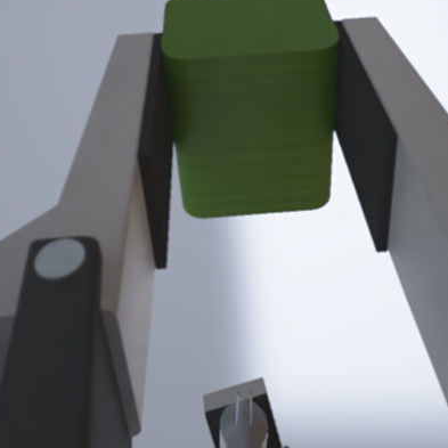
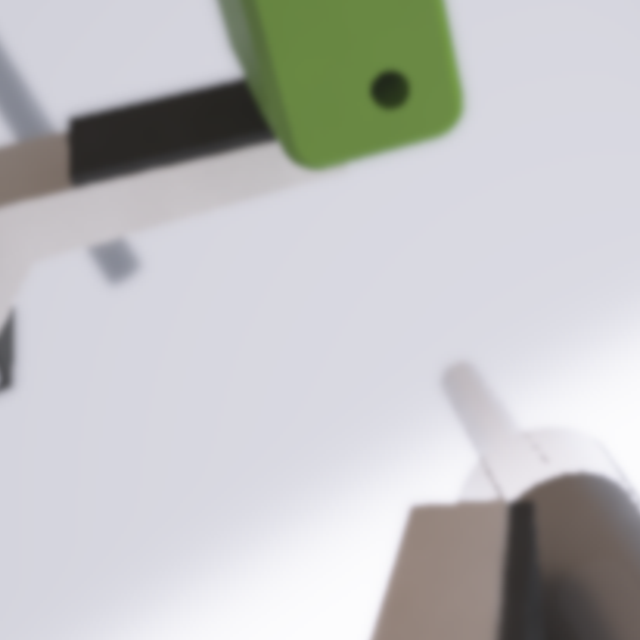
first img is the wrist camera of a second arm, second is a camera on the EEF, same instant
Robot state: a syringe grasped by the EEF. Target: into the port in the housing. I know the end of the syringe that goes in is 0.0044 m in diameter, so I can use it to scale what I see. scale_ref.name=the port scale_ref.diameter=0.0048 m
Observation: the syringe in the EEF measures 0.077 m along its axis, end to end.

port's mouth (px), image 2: [390, 90]
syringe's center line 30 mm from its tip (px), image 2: [601, 601]
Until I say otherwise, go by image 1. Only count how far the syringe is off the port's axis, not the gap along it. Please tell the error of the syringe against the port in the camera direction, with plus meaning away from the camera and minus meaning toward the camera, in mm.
-10.4 mm
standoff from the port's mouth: 66.8 mm
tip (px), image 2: [460, 379]
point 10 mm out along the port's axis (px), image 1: [224, 204]
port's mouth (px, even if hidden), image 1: [221, 171]
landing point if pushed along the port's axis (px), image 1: [231, 208]
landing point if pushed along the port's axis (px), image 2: [299, 100]
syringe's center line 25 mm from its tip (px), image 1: [243, 437]
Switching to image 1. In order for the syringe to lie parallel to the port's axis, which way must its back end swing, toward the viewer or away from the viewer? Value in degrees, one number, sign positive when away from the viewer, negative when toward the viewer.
-2
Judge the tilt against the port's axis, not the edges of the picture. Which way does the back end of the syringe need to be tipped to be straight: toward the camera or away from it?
The back end needs to be tipped toward the camera.
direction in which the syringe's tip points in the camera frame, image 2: [-0.40, -0.56, 0.73]
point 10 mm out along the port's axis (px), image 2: [411, 120]
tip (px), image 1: [244, 392]
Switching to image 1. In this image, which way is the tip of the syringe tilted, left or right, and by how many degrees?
Right, 3 degrees
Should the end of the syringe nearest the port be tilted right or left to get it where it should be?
left
